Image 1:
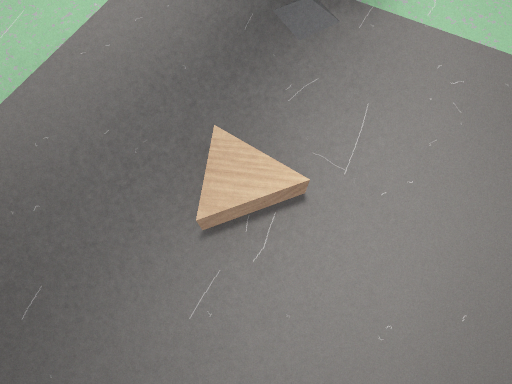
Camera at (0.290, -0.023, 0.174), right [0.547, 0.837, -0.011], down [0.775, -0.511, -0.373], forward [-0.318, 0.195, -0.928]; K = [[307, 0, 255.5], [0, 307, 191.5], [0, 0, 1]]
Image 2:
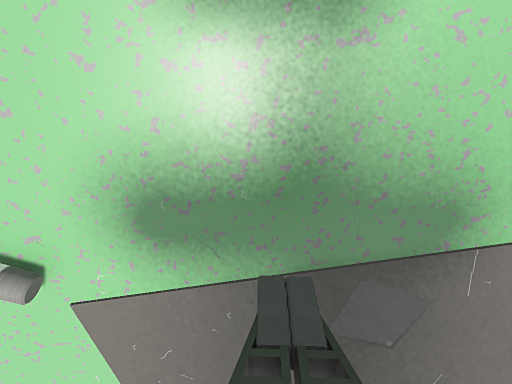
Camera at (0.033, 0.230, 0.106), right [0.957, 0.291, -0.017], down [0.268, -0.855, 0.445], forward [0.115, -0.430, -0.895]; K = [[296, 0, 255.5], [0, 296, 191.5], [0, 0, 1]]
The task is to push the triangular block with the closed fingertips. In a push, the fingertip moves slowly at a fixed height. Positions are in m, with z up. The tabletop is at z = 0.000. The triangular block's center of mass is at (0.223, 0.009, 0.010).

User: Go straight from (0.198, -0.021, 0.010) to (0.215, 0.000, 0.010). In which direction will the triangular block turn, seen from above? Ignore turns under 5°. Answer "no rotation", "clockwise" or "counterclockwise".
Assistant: no rotation

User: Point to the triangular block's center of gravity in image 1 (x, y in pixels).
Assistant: (241, 180)
